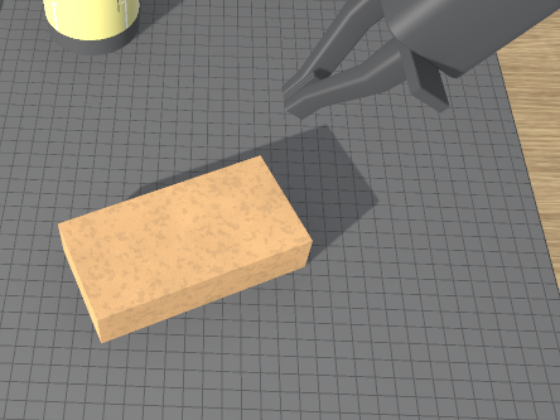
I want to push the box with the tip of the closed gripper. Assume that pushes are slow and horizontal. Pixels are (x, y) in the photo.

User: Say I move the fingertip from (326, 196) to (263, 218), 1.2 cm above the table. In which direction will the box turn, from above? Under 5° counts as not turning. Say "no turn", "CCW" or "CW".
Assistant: no turn
